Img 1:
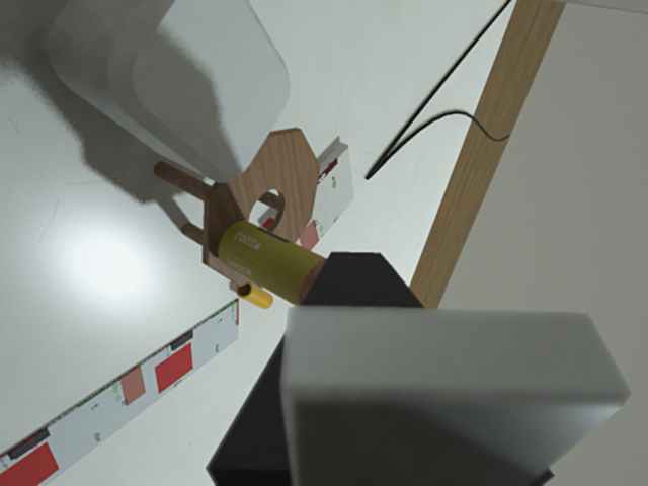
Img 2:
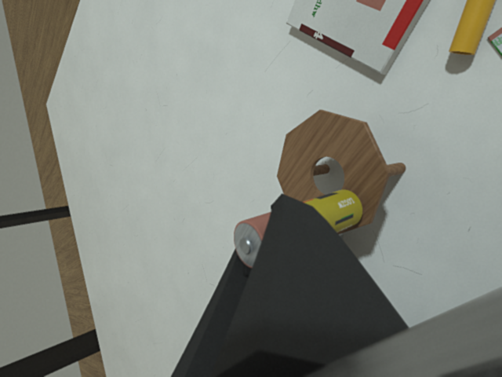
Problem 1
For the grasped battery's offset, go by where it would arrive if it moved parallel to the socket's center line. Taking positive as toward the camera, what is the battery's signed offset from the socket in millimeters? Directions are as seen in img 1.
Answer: +9.3 mm
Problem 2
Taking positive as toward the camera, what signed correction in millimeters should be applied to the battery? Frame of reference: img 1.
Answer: -9.3 mm
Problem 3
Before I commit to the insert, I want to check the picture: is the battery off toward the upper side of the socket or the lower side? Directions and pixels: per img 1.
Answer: It's off toward the lower side in the picture.
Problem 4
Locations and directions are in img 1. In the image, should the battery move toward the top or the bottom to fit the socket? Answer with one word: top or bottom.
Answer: top
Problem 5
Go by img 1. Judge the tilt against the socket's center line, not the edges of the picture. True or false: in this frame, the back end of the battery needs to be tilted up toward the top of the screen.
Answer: False
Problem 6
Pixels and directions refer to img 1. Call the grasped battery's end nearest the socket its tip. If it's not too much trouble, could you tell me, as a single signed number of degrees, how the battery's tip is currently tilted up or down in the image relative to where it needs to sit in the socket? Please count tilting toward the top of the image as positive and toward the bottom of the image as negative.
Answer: -2°
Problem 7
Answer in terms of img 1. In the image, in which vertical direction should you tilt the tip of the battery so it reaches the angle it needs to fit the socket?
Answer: Up
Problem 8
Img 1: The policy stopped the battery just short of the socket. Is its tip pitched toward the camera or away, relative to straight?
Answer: Its tip is pitched away from the camera.
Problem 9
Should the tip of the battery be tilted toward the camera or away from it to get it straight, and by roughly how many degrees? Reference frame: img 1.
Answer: Toward the camera, 3°
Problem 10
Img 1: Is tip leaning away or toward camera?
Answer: away
